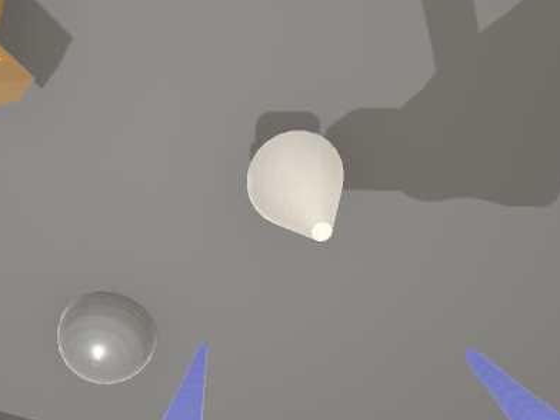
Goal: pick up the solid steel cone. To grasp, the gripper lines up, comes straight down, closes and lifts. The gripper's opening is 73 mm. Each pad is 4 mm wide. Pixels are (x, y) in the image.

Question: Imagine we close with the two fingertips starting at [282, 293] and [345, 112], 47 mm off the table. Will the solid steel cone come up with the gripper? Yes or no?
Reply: Yes
